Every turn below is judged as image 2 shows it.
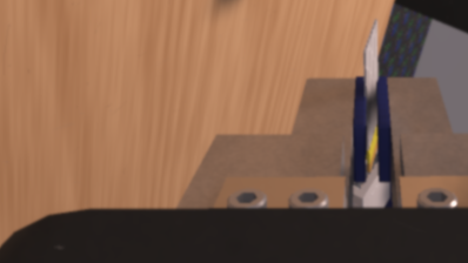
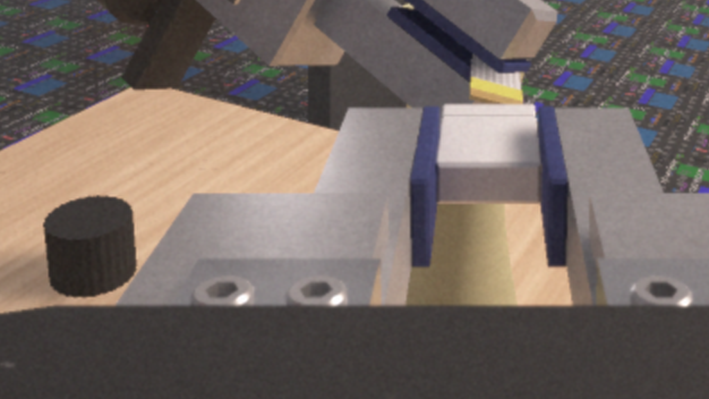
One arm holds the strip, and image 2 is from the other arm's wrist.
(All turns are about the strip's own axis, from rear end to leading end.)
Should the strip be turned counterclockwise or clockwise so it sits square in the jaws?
Clockwise
